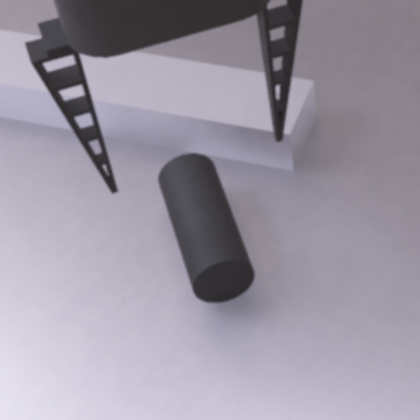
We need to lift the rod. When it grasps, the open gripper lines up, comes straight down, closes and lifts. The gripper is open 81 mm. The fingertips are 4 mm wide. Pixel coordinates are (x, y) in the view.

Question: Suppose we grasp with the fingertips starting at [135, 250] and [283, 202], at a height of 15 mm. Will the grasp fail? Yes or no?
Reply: No
